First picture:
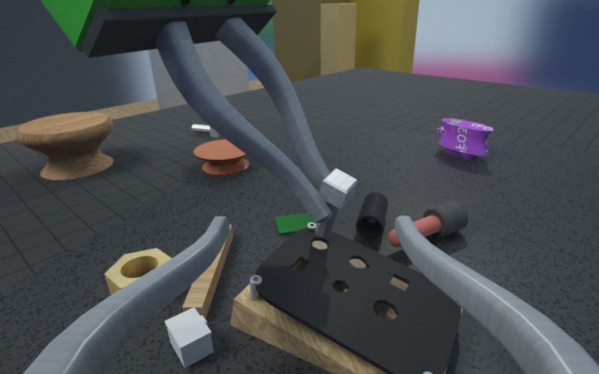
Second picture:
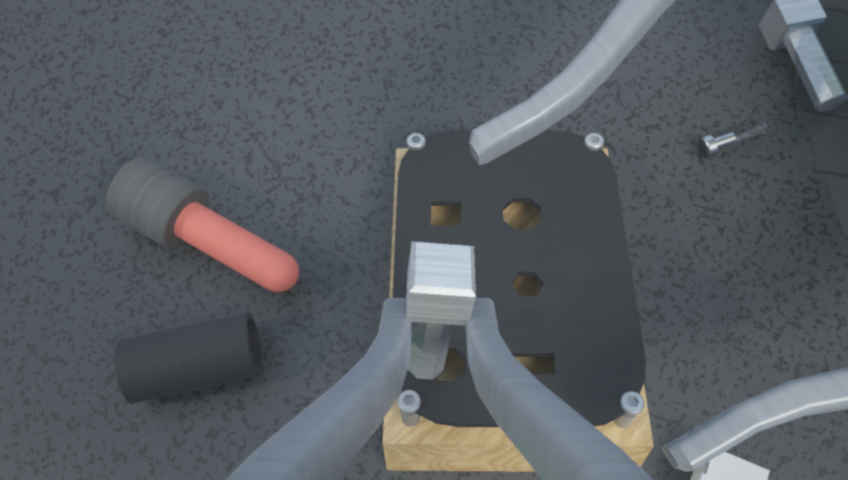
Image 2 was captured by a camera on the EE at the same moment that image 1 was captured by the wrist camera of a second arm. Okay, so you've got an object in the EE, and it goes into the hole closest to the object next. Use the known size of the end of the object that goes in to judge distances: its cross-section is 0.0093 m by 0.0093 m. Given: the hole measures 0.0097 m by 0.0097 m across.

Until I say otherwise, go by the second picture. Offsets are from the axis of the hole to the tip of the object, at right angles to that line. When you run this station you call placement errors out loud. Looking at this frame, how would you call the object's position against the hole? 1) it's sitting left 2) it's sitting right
1
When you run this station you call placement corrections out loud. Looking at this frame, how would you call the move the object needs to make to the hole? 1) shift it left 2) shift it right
2
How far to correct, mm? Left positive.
-5.6 mm
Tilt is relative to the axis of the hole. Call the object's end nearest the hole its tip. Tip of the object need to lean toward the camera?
No
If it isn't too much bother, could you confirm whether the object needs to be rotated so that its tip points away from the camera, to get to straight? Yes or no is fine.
Yes
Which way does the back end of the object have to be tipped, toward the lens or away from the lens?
Toward the lens
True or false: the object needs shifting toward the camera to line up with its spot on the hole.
False
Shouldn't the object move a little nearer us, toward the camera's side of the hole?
No
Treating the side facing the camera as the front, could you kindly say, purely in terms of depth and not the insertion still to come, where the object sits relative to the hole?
In front of it
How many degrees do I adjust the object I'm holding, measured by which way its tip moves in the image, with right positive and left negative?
7°
